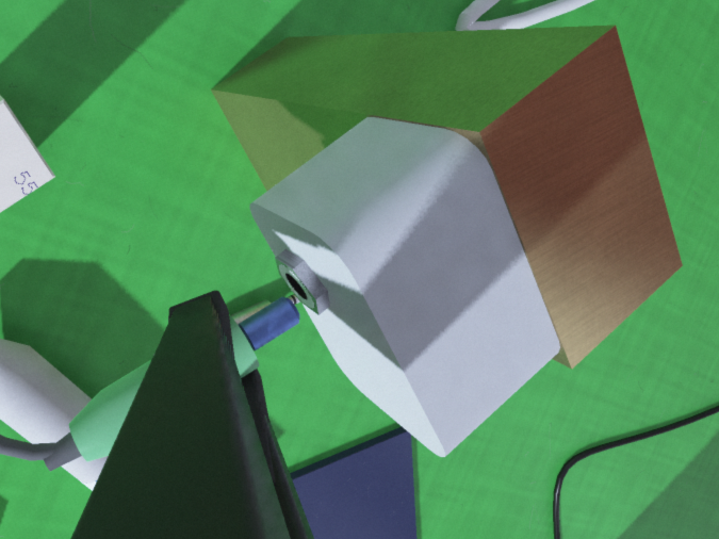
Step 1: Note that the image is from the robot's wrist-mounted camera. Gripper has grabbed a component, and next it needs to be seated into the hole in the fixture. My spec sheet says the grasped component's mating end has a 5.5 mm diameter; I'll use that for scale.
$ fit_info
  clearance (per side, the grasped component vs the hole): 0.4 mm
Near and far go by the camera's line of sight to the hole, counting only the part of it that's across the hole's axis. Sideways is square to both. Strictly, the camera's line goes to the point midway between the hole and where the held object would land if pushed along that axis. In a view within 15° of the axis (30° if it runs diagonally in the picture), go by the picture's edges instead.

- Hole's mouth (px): (296, 286)
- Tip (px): (293, 307)
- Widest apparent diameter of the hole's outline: 34 px
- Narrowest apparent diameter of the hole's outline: 7 px
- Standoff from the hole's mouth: 0.4 cm
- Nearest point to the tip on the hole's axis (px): (281, 298)
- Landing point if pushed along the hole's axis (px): (309, 295)
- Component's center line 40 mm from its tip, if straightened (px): (112, 452)
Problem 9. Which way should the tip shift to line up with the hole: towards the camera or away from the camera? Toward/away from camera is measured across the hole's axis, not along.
Away
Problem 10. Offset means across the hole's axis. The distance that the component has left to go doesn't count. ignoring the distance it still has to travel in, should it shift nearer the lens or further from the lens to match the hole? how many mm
further from the lens, 4 mm
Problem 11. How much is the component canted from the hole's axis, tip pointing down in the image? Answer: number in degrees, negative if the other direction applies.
6
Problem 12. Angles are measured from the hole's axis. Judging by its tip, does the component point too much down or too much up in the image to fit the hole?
down
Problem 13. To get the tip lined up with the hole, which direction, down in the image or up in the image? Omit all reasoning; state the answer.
Up
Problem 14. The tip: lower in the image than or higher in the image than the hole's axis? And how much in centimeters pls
Lower, 0.3 cm
